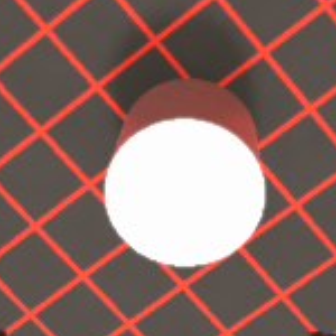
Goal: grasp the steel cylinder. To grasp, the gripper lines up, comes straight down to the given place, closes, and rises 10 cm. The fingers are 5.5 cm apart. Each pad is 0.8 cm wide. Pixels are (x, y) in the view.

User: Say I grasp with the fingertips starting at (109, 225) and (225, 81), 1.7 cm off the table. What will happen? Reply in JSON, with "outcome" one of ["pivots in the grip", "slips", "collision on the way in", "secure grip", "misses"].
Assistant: {"outcome": "secure grip"}
